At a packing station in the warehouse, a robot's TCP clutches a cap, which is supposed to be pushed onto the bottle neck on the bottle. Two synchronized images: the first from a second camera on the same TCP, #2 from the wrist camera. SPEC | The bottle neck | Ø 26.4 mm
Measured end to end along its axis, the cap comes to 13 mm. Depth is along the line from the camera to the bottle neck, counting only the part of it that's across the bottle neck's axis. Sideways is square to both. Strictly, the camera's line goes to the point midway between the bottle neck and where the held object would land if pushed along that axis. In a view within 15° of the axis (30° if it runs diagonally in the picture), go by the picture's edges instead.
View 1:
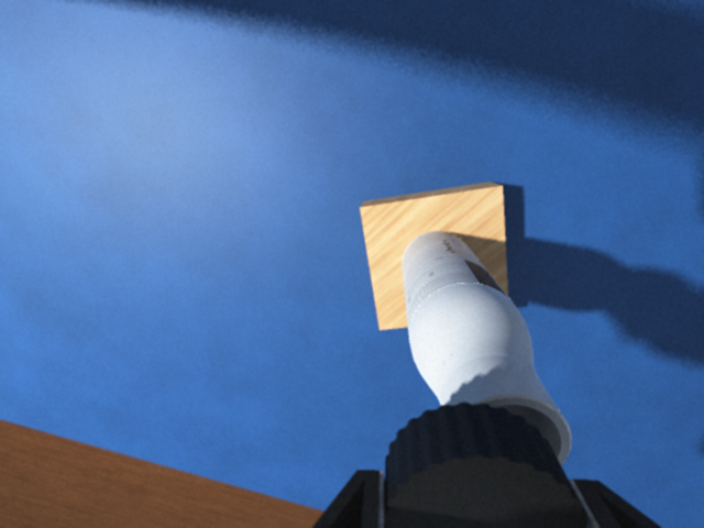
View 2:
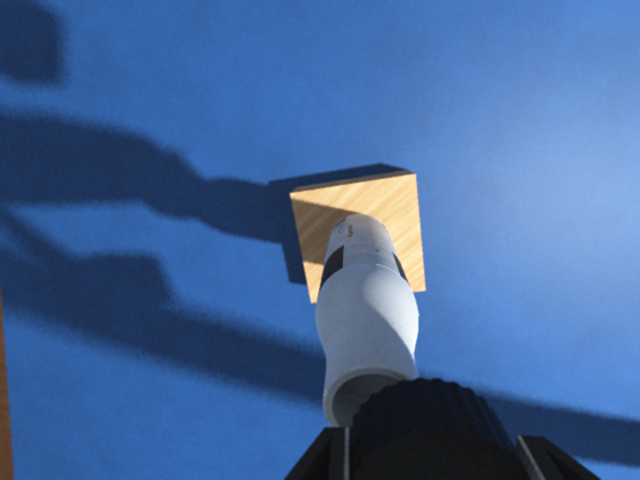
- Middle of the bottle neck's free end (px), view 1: (509, 445)
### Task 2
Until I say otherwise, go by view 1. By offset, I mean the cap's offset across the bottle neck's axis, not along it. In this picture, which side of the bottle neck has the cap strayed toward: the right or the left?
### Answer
It has strayed toward the left.
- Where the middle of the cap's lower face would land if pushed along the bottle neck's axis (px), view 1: (460, 442)
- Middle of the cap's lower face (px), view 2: (423, 439)
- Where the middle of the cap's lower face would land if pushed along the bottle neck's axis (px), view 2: (416, 411)
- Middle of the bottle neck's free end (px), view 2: (374, 408)
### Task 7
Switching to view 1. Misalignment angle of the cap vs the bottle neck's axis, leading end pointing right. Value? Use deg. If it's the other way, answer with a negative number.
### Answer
1
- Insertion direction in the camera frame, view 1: [0.10, -0.29, 0.95]
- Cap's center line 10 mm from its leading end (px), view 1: (478, 519)
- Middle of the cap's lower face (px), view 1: (468, 471)
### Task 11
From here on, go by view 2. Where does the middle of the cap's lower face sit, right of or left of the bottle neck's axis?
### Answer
Right
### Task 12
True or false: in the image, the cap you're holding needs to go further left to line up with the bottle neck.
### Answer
True
